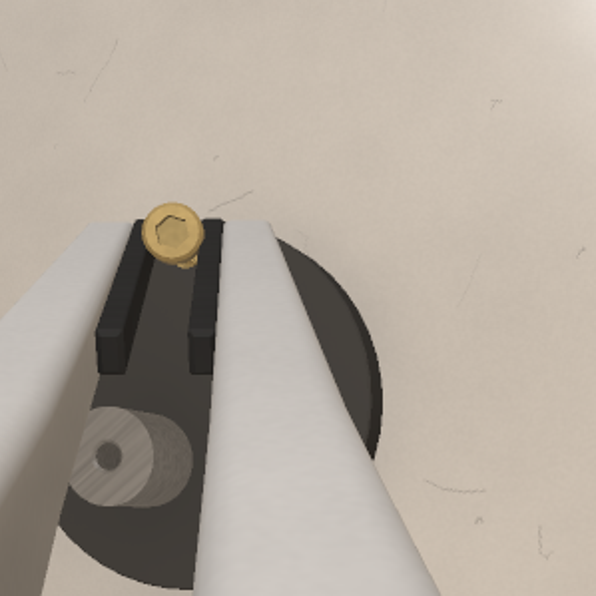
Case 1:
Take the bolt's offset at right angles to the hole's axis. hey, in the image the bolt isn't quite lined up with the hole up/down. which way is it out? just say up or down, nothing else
up
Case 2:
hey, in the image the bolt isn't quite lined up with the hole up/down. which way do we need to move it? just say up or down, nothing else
down
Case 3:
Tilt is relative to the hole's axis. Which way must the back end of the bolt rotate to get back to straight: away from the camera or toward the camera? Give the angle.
Away from the camera, 24°
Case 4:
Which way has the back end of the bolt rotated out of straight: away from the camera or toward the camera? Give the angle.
Toward the camera, 24°
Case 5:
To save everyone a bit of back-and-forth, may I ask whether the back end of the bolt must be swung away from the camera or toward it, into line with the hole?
Away
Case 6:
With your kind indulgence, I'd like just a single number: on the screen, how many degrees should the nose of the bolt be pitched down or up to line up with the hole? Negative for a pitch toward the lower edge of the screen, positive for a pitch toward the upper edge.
-3°
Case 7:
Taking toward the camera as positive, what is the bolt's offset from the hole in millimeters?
26.5 mm
